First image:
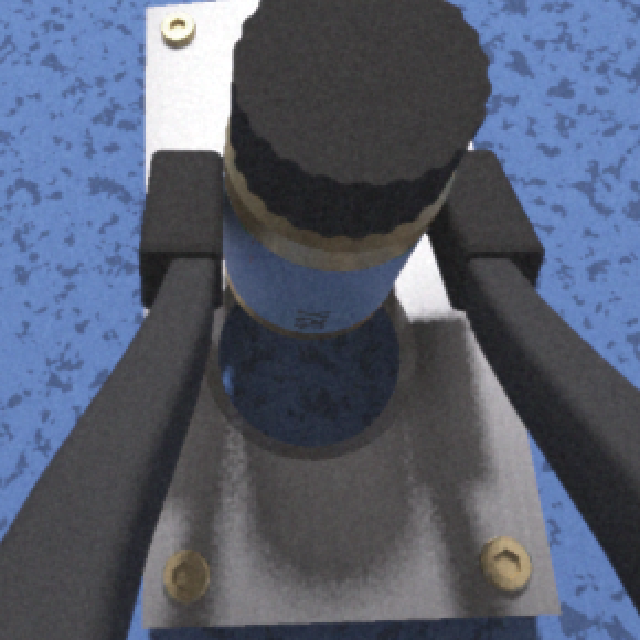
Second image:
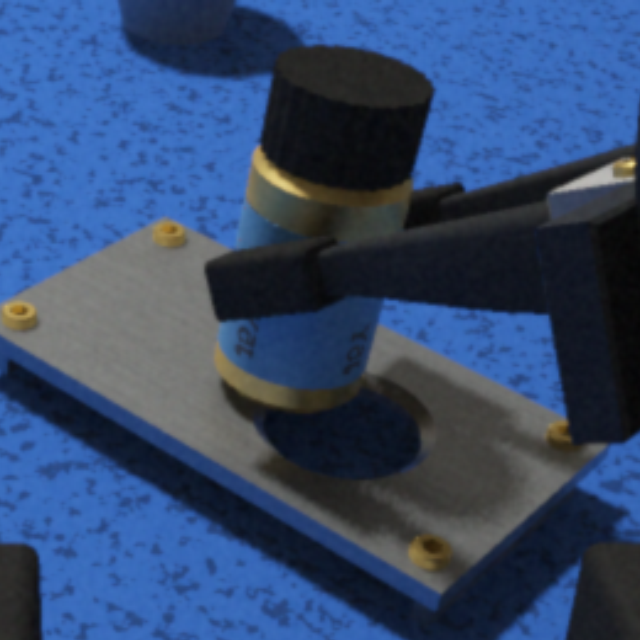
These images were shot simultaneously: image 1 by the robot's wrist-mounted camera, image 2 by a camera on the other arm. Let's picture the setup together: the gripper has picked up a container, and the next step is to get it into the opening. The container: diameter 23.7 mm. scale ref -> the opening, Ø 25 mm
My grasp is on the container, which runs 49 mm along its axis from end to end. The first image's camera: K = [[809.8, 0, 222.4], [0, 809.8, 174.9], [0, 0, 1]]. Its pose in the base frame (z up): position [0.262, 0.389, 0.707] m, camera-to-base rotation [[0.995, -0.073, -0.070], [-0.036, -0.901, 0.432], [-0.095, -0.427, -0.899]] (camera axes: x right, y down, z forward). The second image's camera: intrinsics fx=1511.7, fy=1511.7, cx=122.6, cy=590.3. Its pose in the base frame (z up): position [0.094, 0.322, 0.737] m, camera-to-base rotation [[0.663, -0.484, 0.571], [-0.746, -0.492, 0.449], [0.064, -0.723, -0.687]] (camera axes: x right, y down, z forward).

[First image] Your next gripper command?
Swing the container's upper end 5° left, pivoting on its bottom. Shift the container 12.3 mm toward the camera. Then push it straight in.
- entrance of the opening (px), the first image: [307, 349]
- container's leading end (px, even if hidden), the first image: [307, 260]
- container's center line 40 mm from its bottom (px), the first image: [345, 121]
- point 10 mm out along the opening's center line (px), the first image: [307, 330]
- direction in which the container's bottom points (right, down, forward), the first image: [0.00, 0.43, 0.90]
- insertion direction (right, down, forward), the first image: [0.10, 0.43, 0.90]
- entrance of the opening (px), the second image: [343, 420]
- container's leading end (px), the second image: [285, 379]
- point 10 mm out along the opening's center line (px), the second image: [354, 367]
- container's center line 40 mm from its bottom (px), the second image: [340, 139]
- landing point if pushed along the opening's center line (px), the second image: [284, 384]
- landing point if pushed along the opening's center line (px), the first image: [307, 263]

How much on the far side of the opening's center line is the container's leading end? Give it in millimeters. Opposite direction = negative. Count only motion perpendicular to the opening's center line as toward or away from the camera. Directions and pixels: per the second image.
6.9

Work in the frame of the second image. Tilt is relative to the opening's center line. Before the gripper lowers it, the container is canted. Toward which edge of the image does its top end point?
Right

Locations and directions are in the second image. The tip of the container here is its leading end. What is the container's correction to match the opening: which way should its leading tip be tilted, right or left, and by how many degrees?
Right, 3 degrees

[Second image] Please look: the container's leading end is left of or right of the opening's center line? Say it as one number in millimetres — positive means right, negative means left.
-10.2

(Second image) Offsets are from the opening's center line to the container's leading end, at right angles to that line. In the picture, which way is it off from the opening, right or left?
left
